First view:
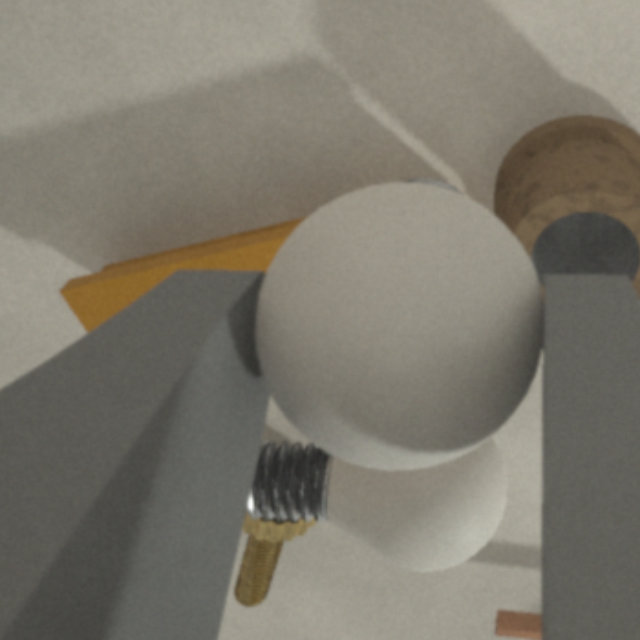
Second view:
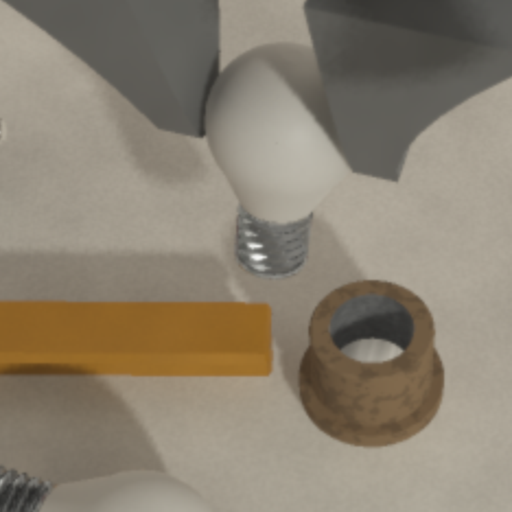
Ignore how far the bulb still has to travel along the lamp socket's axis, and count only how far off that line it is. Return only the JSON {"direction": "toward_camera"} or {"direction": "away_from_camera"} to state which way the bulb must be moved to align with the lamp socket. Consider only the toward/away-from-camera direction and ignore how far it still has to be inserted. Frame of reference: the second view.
{"direction": "toward_camera"}
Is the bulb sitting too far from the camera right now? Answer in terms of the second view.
Yes
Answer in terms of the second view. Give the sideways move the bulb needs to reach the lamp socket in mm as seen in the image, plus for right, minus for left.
+15.8 mm
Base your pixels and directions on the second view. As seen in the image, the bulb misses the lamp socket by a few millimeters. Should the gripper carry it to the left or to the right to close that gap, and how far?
To the right, 15.8 mm
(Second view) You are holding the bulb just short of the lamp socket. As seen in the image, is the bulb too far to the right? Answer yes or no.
No
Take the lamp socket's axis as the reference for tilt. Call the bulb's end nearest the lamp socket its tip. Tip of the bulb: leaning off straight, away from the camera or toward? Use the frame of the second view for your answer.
Toward
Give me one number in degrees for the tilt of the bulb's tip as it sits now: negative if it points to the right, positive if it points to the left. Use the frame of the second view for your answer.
+8°
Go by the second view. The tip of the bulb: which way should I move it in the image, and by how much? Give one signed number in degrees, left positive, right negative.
-8°
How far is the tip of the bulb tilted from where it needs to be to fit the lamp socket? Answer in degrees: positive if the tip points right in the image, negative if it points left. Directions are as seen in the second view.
-8°
